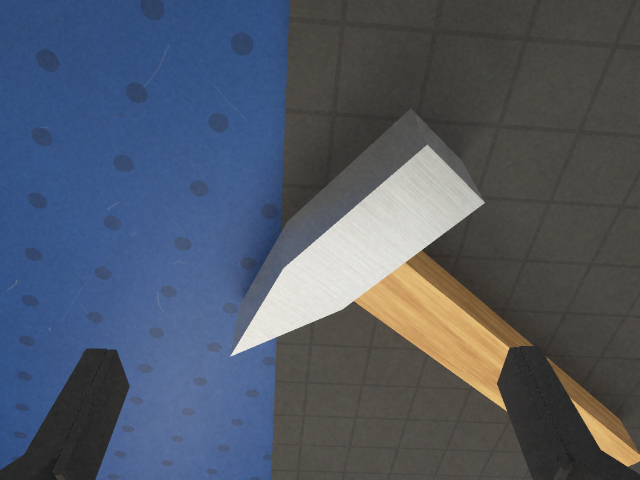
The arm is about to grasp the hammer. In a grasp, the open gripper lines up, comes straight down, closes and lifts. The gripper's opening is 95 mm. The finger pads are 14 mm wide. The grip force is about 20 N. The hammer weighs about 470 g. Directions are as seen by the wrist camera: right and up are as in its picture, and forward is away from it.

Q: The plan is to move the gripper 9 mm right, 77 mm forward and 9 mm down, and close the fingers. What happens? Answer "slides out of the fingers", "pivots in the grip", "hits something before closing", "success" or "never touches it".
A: hits something before closing

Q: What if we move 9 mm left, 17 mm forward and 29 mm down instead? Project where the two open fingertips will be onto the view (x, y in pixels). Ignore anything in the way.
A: (115, 451) and (447, 448)

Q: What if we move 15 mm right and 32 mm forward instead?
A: (212, 340) and (510, 338)

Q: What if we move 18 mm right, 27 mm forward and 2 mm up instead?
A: (219, 338) and (527, 337)

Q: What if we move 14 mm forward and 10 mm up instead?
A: (144, 317) and (483, 315)

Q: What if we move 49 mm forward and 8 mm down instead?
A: (181, 353) and (449, 351)

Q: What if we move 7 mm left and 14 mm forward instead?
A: (119, 354) and (457, 352)

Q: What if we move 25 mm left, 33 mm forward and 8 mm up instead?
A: (87, 316) and (384, 314)
